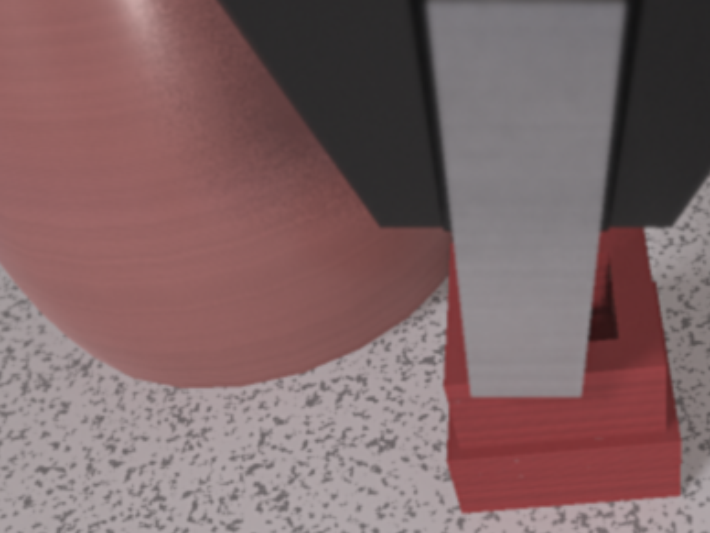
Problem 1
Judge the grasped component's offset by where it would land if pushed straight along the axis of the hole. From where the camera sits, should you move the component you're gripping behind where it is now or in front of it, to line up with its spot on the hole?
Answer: Behind
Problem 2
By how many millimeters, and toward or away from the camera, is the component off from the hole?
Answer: 11.7 mm toward the camera.
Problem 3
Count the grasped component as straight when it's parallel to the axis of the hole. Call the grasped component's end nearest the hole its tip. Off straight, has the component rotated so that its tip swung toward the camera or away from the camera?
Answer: Away from the camera
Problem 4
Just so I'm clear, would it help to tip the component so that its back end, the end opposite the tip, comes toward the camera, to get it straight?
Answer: No
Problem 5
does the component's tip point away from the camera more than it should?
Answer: yes
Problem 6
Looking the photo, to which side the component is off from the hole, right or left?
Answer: Left
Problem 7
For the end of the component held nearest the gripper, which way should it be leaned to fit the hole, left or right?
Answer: left
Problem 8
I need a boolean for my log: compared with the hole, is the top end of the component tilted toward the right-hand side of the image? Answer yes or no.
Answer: yes
